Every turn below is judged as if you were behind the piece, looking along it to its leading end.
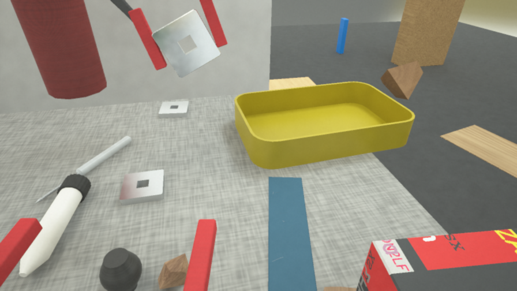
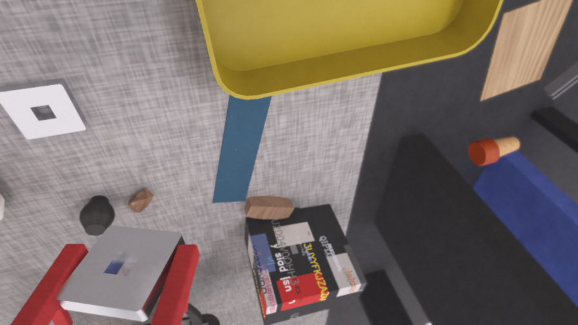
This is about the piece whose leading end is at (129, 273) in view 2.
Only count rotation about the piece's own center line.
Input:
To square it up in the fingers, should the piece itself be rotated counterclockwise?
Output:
yes
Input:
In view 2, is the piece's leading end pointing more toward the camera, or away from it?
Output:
away
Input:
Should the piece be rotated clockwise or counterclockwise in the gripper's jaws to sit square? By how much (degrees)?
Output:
9° counterclockwise
